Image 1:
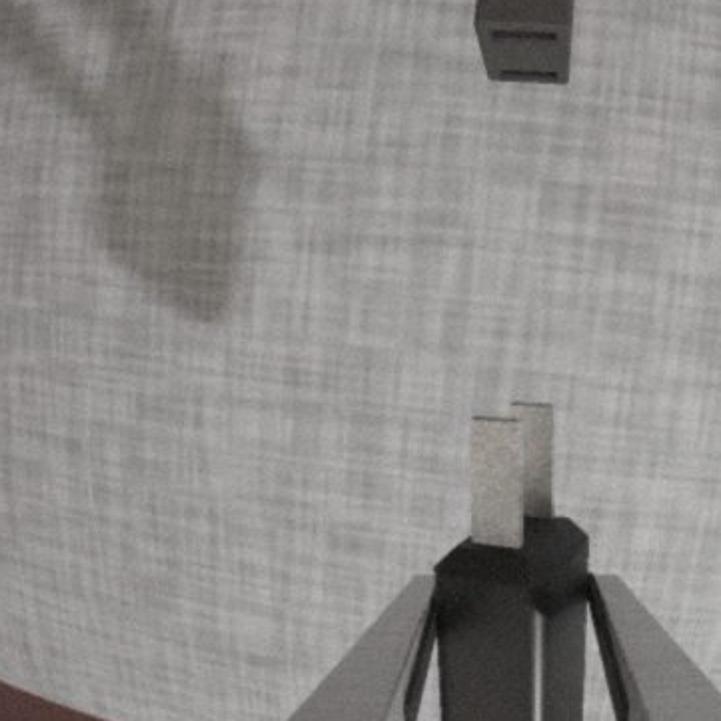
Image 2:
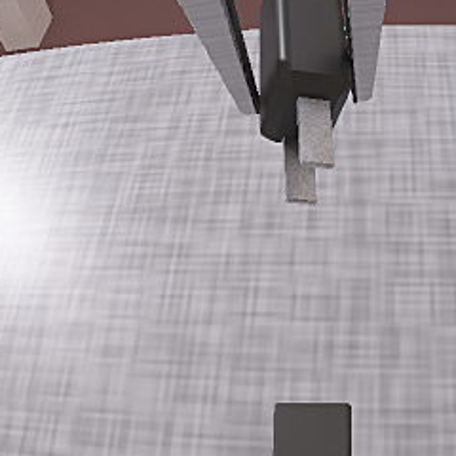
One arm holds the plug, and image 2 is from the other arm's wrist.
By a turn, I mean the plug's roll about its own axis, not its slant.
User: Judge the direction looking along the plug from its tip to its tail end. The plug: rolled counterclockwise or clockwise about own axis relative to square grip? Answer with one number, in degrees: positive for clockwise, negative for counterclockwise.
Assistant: 21
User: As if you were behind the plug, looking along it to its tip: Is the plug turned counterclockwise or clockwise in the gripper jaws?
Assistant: counterclockwise
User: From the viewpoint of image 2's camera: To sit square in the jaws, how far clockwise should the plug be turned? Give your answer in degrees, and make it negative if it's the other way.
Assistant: -21
